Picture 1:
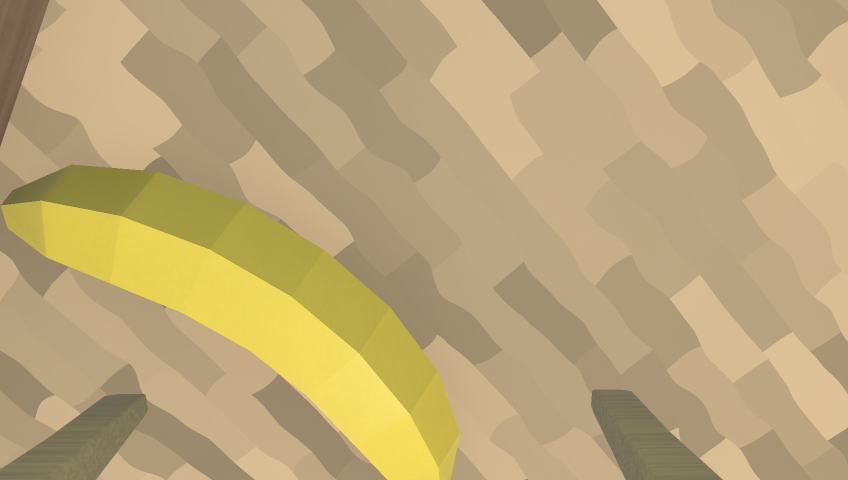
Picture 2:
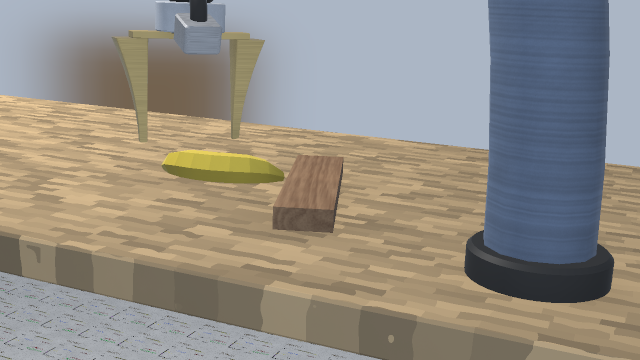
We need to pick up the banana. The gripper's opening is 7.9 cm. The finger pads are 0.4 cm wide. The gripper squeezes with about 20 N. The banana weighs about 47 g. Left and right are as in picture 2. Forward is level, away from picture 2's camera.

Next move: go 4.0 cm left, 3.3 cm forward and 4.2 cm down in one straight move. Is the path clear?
No.
